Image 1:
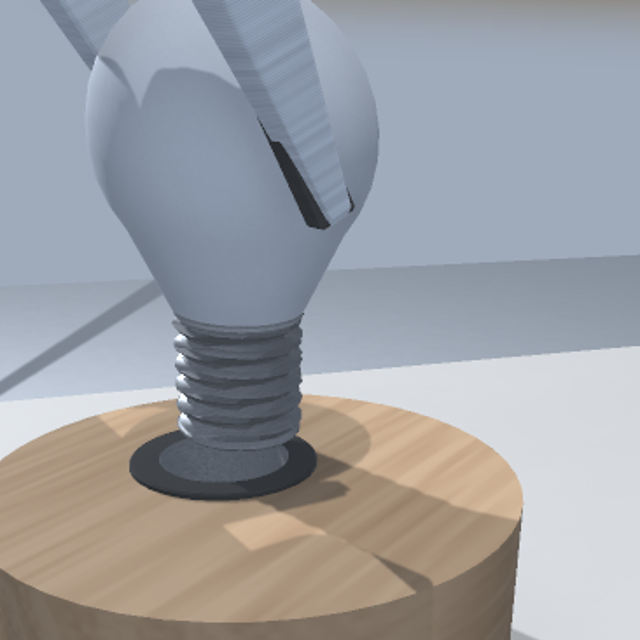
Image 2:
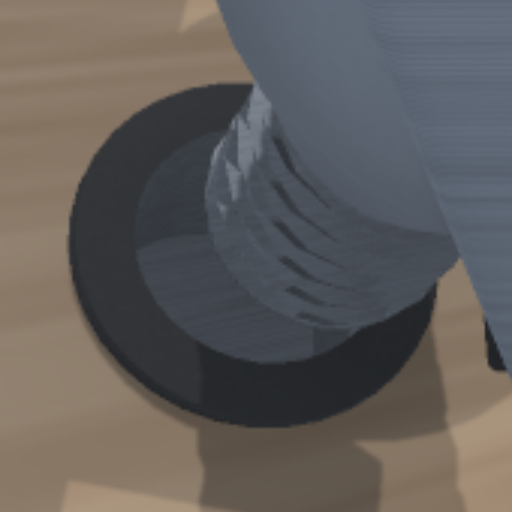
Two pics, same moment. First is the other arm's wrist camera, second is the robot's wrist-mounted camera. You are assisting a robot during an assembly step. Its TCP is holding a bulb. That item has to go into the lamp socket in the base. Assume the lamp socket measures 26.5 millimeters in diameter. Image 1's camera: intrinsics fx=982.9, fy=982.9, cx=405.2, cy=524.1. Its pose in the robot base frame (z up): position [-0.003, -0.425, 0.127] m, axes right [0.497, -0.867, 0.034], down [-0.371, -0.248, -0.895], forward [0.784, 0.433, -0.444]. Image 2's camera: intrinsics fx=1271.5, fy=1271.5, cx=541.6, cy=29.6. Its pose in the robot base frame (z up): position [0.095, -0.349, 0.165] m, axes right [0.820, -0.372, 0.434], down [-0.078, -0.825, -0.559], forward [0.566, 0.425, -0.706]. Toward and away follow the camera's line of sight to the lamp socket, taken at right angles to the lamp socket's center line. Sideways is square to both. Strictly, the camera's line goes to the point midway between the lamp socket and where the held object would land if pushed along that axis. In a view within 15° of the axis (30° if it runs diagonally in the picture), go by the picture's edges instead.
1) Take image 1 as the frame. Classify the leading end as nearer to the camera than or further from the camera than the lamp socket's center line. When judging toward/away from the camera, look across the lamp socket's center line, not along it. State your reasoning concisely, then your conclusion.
Image 1: leading end at (240, 427), lamp socket at (224, 456)
Image 2: leading end at (326, 213), lamp socket at (266, 238)
Let g be the gap along the axis, d the offset away from image 1's camera, and s the offset to the right in image 1
s ≈ 3.5 mm
In image 1 it looks 5.8 mm out along the axis: 0.92 g + 0.38 d = 5.8
In image 2 it looks 5.1 mm out along the axis: 0.51 g + 0.86 d - 0.07 s = 5.1
Solving: g = 4.9 mm, d = 3.3 mm
Answer: Further
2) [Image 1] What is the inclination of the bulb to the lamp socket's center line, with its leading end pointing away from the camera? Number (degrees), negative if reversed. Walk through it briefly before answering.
If it were straight, the bulb would be seen about 69° from end-on
It's seen about 66° from end-on
Its top leans 69 - 66 = 3° nearer to the camera, so its leading end points further from the camera
Answer: 3
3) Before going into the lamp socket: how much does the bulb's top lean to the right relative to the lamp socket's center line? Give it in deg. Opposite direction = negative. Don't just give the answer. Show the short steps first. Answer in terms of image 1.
Leading end at (240, 427)
50 mm back along its center line: (236, 177)
If it were straight, that would be at (229, 174)
The difference has a component of 6.8 px to the right
At about 5.49 px/mm, that's 6.8 / 5.49 = 1.2 mm
Its top leans asin(1.2 / 50) = 1° that way, so its leading end points to the left
Answer: 1
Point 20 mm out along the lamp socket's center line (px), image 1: (219, 362)
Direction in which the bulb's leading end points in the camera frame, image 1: [-0.07, 0.87, 0.49]
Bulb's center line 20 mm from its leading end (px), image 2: (394, 124)
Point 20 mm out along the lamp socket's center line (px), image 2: (328, 142)
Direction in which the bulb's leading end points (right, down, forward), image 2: [-0.43, 0.51, 0.74]
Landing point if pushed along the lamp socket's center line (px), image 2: (311, 235)
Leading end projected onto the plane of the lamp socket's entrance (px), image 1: (241, 449)
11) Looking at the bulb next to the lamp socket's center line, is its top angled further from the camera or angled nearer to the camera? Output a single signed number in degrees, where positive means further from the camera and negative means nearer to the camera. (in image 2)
-3
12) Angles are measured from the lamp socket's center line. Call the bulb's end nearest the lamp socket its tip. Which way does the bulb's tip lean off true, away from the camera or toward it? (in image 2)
Away
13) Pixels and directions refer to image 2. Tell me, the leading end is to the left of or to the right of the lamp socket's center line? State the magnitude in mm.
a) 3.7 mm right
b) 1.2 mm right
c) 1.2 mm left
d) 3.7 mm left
a
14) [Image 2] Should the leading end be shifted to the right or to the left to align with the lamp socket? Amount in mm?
Left, 3.7 mm
